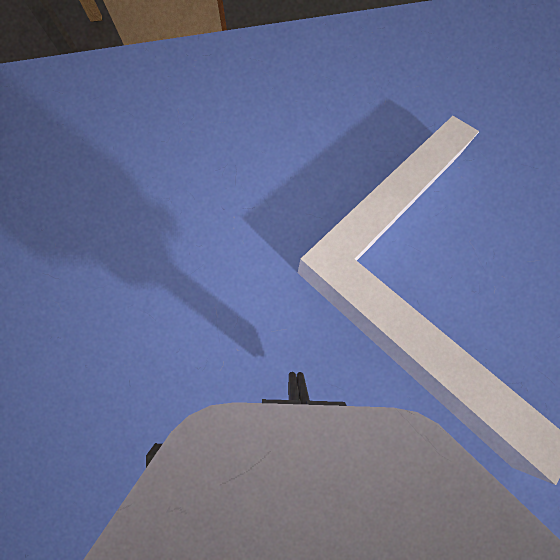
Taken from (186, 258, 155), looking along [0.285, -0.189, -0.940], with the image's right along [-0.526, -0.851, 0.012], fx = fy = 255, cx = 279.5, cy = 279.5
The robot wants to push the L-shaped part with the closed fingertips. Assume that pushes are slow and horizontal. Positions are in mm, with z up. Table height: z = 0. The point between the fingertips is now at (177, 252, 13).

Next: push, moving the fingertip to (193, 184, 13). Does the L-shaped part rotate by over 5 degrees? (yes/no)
no

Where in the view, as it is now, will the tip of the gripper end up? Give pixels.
(377, 291)
